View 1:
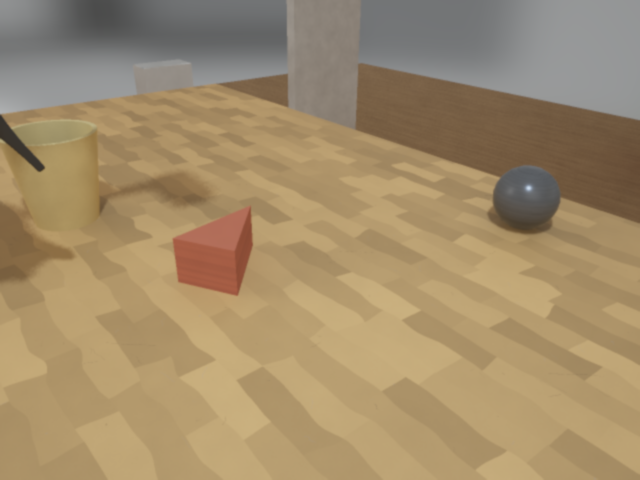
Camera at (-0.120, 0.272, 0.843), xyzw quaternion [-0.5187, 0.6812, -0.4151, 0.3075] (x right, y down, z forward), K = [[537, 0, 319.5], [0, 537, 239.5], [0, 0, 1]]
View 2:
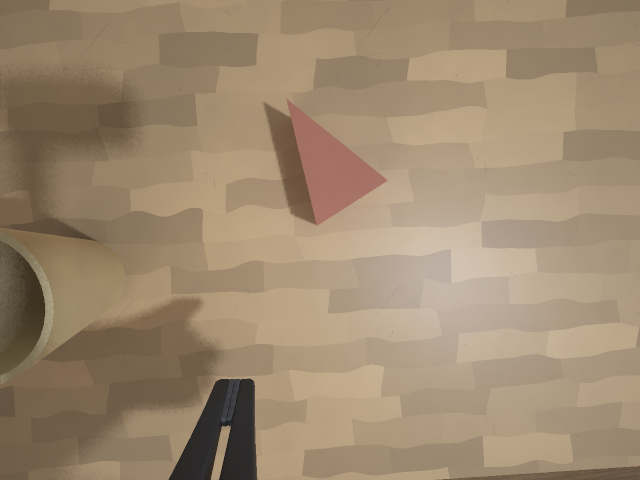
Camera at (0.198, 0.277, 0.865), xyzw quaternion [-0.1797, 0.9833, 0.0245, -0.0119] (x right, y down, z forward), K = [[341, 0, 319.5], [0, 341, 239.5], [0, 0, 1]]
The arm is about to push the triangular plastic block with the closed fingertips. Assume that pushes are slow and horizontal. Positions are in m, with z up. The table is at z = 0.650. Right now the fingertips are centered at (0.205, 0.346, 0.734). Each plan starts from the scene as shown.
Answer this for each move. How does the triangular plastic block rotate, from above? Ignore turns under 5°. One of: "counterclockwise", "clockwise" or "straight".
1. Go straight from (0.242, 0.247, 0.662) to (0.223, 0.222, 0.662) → clockwise
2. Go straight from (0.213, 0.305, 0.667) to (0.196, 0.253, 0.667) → counterclockwise
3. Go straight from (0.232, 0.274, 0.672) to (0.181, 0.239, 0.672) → counterclockwise
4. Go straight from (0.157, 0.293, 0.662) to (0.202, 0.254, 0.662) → clockwise
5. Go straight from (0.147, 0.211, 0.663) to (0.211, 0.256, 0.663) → clockwise
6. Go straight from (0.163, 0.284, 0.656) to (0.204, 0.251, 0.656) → clockwise
